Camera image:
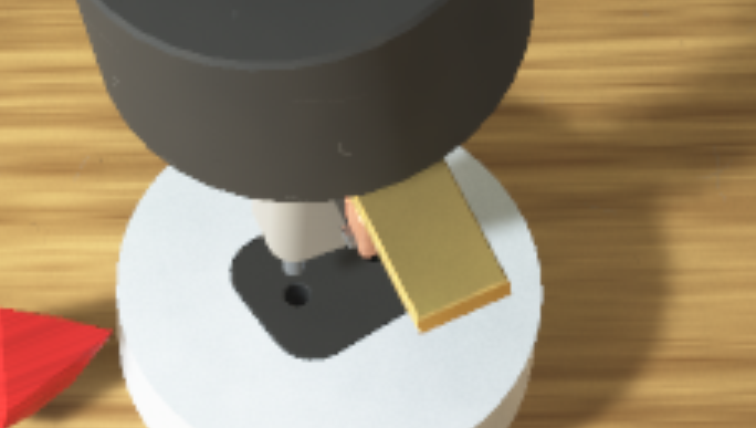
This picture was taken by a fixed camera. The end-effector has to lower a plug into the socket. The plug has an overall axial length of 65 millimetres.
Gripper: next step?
Turn the plug 11.6 deg counterclockwise, as seen from its top. Then guide it straight in.
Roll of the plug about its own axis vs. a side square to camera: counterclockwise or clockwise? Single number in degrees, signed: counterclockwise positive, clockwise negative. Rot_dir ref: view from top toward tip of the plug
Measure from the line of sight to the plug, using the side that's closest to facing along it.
+27.0
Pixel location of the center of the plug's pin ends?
(336, 252)
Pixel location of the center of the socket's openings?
(335, 272)
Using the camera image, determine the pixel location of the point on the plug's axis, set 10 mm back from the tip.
(338, 226)
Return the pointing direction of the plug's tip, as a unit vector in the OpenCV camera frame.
[0.02, 0.55, 0.84]
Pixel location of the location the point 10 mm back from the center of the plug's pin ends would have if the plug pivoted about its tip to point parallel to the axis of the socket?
(338, 226)
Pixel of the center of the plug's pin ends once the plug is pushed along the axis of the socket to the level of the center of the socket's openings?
(335, 272)
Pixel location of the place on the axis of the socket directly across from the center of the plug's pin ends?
(337, 252)
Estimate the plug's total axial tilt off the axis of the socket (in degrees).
0.0 deg
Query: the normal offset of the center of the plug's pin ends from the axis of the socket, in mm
0.0 mm
